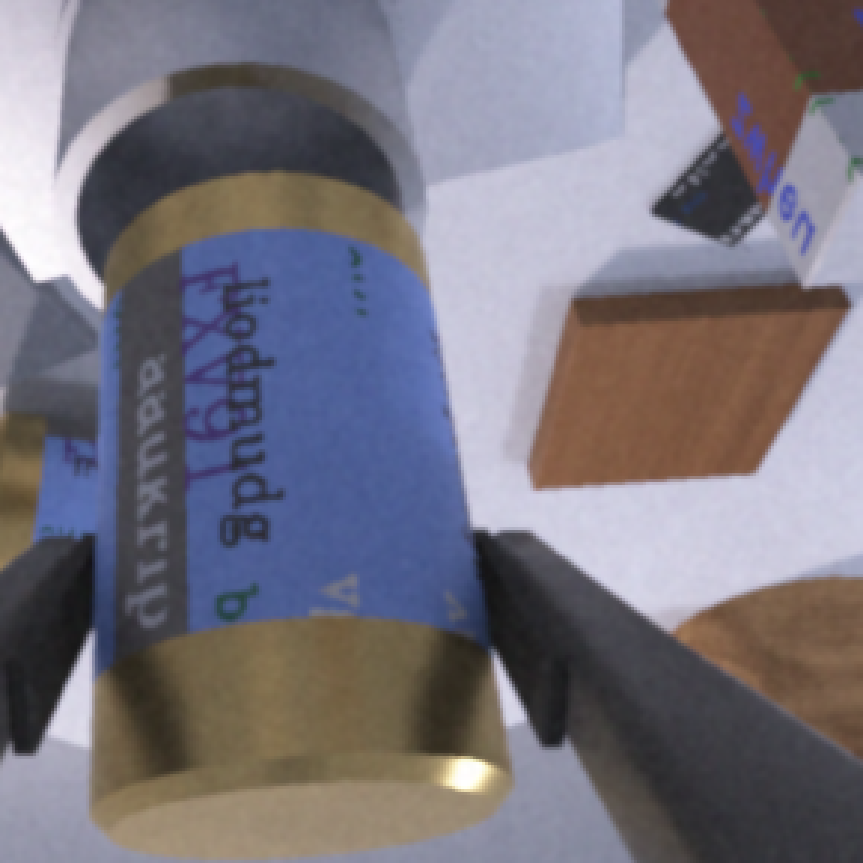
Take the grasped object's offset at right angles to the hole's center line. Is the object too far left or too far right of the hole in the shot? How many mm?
Right, 3 mm

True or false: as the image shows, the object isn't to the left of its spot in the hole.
True

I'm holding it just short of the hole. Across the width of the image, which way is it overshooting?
To the right.

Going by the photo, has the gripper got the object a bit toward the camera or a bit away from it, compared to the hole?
A bit toward the camera, 1 mm.

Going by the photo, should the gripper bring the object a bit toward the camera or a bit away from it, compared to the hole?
A bit away from the camera, 1 mm.

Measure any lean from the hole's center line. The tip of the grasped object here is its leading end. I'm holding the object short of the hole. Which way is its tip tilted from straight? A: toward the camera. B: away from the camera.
A

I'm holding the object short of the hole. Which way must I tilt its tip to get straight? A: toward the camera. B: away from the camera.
B
